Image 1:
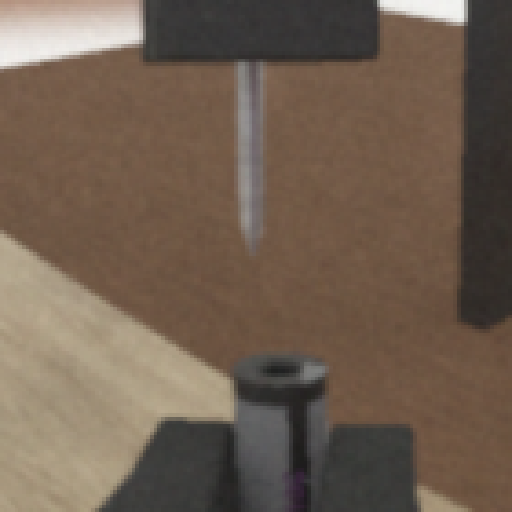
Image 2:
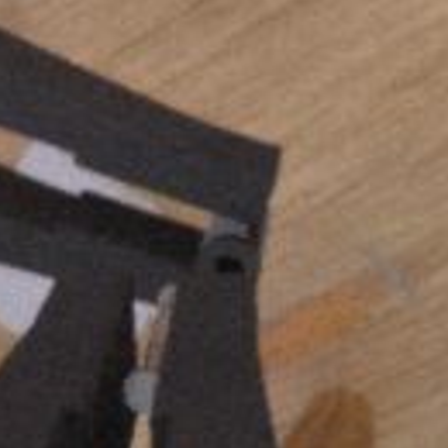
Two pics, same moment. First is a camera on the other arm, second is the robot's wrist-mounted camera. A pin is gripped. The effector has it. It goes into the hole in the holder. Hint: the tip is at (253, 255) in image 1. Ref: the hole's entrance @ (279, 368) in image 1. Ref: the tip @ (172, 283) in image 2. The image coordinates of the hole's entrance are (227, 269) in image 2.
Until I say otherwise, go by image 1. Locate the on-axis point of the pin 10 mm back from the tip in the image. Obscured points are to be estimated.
(250, 145)

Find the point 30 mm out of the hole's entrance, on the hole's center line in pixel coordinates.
(274, 64)

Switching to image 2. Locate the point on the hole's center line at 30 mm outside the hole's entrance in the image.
(199, 368)

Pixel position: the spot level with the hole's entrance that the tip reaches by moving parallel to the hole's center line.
(186, 247)

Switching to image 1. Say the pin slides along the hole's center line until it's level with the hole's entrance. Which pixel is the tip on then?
(257, 391)

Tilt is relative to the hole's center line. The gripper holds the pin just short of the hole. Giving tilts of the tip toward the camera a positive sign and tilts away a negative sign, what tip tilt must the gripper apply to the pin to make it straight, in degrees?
-4°

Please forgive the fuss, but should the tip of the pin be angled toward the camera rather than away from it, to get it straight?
No

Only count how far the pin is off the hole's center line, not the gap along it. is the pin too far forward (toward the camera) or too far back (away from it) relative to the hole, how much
too far forward, 6 mm
